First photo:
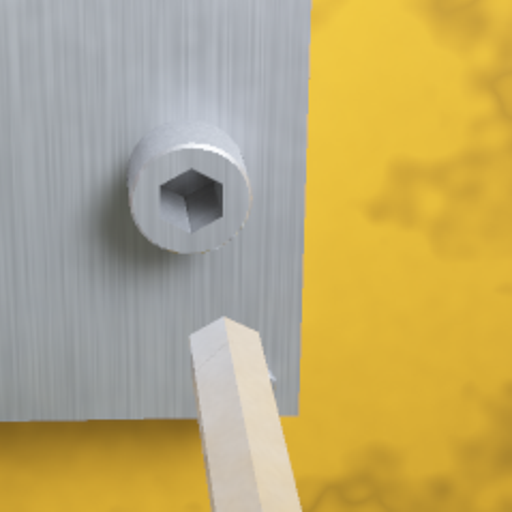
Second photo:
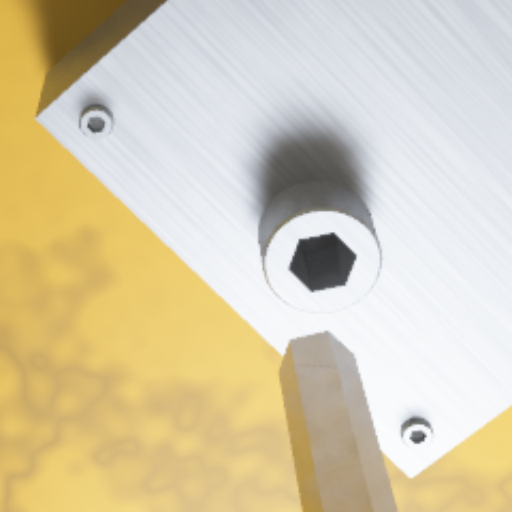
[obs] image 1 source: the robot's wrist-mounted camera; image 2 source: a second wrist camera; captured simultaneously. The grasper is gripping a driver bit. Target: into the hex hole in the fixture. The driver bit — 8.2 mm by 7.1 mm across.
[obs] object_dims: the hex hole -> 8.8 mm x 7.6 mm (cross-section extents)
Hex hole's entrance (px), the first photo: x=191, y=201
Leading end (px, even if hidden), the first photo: x=224, y=348
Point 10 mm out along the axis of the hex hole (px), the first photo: x=199, y=241
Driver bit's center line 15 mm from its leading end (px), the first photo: x=241, y=438
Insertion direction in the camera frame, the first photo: [0.02, -0.31, 0.95]
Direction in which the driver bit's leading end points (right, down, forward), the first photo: [0.03, -0.30, 0.95]
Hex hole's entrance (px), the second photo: x=322, y=262
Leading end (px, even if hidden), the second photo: x=315, y=360
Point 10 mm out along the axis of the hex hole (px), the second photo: x=332, y=305
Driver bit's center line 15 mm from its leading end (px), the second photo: x=336, y=452
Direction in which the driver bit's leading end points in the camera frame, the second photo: [0.00, -0.31, 0.95]
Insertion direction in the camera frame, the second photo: [0.02, -0.31, 0.95]
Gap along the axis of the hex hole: 25 mm
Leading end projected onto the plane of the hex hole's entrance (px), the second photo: x=293, y=244
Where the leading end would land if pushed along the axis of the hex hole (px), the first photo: x=199, y=233
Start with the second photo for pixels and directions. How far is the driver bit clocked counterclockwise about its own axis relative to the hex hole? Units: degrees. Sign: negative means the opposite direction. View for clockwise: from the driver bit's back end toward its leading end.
1.9
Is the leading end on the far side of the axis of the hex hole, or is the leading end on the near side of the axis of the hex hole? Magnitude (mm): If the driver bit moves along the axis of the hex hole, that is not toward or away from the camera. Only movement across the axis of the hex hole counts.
3 mm to the near side
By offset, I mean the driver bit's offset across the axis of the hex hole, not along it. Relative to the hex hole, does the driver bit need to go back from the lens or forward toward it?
Back from the lens, 3 mm.
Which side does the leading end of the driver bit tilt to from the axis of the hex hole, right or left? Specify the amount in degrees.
1.0° left
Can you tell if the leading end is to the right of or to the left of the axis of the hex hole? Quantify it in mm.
3 mm left
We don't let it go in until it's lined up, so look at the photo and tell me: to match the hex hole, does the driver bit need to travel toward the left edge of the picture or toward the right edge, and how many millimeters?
Toward the right edge, 3 mm
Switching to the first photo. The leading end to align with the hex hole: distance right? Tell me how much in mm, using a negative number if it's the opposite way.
0
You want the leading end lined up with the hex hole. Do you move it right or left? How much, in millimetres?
0 mm
